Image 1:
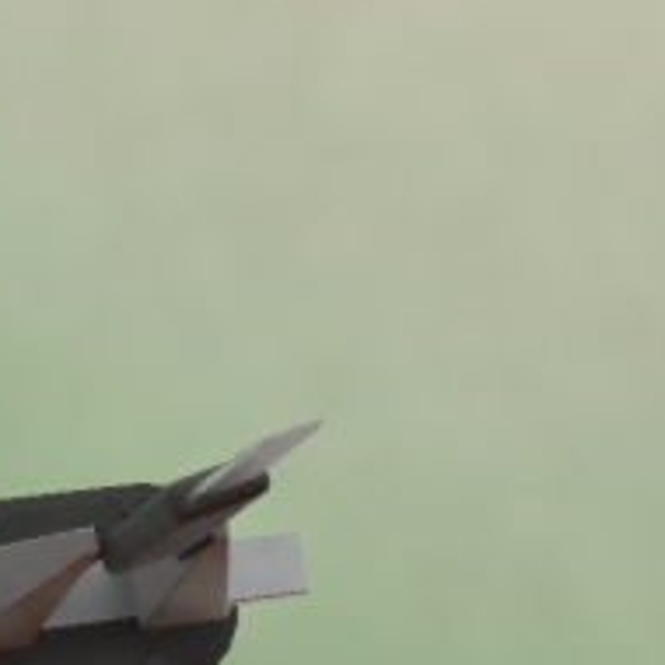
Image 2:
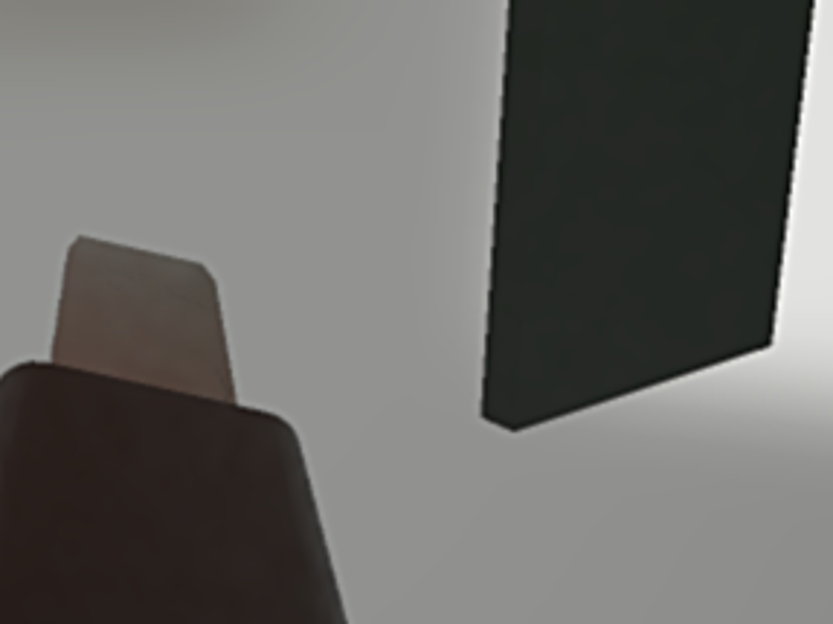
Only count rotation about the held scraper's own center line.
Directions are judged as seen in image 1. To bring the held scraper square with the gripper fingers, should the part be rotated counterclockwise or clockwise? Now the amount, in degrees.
13.4° clockwise

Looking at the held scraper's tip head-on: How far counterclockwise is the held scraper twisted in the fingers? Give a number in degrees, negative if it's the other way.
13.4

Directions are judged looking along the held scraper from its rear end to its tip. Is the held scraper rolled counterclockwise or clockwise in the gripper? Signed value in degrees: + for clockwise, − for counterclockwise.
13.4

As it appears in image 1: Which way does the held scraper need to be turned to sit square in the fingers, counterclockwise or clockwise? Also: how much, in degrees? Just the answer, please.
13.4° clockwise
